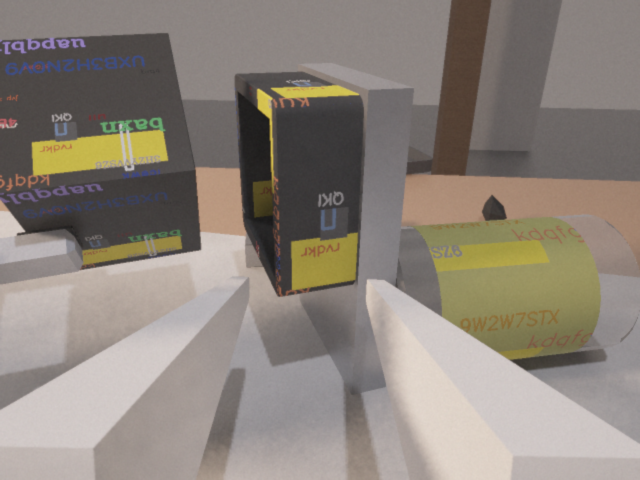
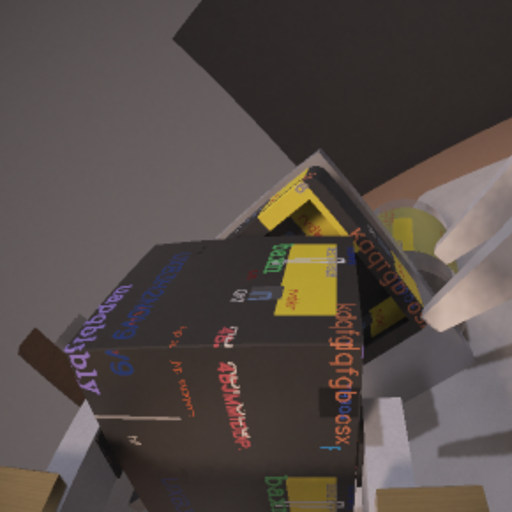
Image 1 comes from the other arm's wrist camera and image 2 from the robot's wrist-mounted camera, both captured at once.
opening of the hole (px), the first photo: (254, 178)
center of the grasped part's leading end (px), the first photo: (186, 149)
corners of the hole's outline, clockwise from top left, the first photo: (237, 90), (270, 118), (275, 278), (244, 218)
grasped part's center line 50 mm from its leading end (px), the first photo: (35, 166)
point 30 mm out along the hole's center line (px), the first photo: (174, 186)
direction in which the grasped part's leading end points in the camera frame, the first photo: [0.95, -0.16, 0.27]
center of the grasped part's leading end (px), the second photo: (258, 323)
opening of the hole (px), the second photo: (300, 308)
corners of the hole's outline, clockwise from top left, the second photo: (193, 299), (309, 199), (409, 320), (294, 393)
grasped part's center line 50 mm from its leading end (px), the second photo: (226, 447)
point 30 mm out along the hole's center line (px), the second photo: (290, 354)
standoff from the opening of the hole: 24 mm
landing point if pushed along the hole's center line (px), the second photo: (271, 289)
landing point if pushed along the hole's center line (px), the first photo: (251, 145)
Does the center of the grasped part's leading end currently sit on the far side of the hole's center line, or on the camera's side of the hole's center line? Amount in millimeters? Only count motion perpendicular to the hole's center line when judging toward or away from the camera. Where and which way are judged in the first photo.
camera's side, 1 mm
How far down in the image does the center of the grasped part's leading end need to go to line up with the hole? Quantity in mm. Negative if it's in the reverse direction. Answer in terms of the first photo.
13
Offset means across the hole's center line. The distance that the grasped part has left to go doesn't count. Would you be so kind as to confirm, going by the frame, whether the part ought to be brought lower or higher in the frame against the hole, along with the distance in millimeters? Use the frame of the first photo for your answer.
Lower, 13 mm
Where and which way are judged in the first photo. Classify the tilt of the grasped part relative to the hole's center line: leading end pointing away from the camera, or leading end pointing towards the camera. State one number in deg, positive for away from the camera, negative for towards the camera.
-1
